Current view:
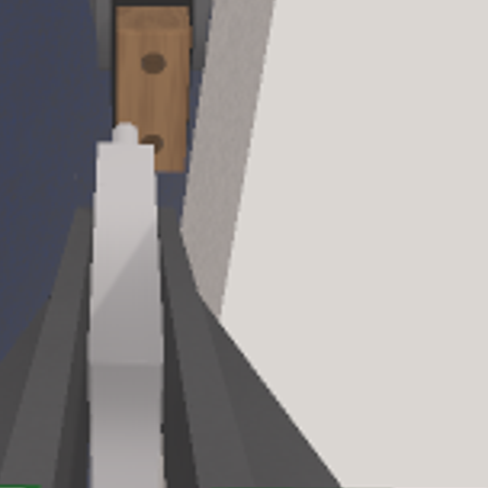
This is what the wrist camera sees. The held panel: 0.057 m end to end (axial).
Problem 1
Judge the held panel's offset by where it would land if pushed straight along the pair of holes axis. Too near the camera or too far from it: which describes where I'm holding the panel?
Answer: Too far from it.

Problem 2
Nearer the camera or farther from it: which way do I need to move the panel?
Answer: Nearer the camera.

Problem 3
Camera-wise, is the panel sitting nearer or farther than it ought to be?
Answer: farther

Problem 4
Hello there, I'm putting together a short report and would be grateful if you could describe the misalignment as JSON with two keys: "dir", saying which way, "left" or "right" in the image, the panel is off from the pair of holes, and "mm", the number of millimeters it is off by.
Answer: {"dir": "left", "mm": 6}

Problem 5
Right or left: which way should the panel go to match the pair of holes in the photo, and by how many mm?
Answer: Right, 6 mm

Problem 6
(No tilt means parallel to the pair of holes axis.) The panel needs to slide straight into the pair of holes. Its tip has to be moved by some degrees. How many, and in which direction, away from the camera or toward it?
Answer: 2 degrees, away from the camera.

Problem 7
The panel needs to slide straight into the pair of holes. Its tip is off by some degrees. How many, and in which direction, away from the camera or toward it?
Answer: 2 degrees, toward the camera.

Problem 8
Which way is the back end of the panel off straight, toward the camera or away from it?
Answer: Away from the camera, by 2°.
